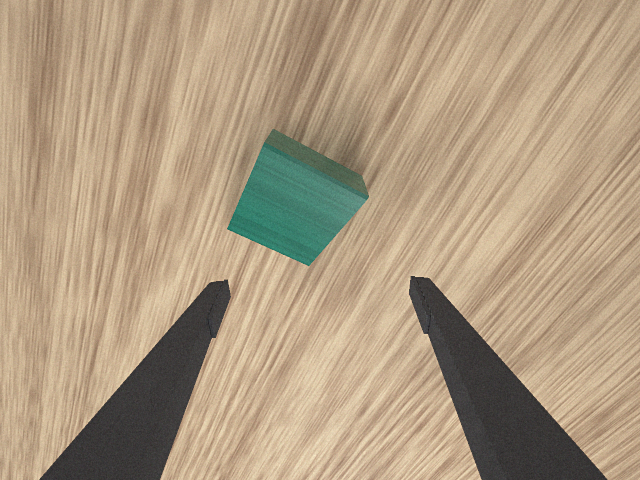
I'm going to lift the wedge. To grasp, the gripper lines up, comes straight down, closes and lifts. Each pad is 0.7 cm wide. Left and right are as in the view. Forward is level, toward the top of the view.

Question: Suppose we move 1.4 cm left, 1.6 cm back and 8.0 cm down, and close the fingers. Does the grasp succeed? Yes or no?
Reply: No
